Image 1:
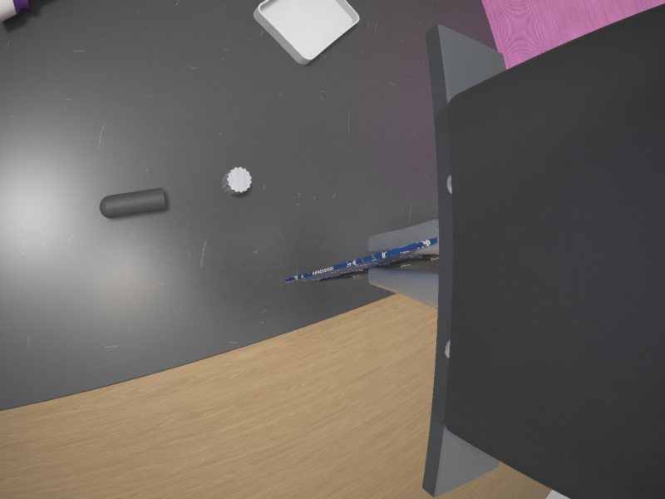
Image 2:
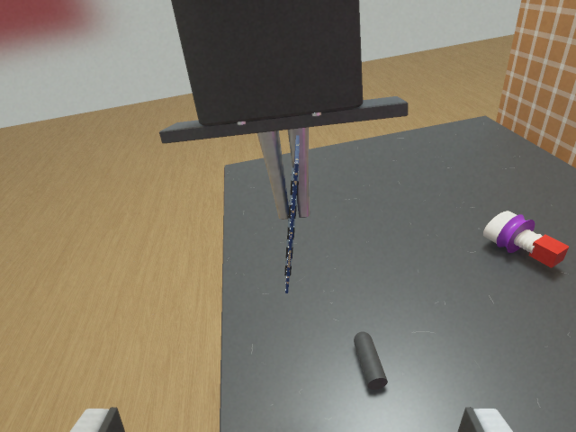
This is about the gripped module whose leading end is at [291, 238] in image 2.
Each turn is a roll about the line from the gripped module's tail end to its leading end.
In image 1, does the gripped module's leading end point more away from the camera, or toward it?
Away
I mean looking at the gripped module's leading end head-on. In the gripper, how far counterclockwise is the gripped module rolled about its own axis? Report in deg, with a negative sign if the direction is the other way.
-11.3
